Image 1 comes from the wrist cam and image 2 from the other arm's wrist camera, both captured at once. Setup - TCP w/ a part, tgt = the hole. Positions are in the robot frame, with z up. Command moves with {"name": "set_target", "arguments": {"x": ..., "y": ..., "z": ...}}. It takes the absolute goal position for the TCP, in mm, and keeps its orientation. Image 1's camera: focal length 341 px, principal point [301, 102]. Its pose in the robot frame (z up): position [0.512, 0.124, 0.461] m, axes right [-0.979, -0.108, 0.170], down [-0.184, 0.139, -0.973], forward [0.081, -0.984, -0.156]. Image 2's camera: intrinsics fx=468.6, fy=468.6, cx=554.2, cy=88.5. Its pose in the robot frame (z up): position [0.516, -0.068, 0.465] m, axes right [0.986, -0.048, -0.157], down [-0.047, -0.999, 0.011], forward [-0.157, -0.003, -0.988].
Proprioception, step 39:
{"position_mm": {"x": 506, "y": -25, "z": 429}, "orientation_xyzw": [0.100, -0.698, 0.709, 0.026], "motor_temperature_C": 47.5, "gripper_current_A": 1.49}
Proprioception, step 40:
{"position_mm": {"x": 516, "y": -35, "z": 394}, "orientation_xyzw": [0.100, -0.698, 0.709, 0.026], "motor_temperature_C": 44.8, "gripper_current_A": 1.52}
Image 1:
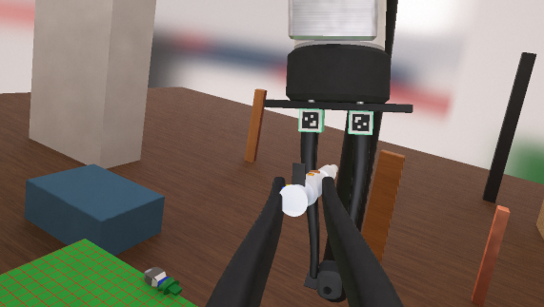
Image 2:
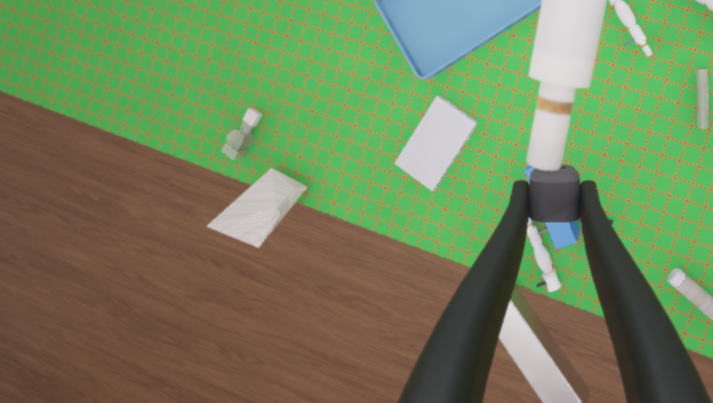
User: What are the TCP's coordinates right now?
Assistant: {"x": 516, "y": -35, "z": 394}
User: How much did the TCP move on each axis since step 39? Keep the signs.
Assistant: {"x": 10, "y": -10, "z": -35}
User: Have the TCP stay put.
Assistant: {"name": "set_target", "arguments": {"x": 516, "y": -35, "z": 394}}
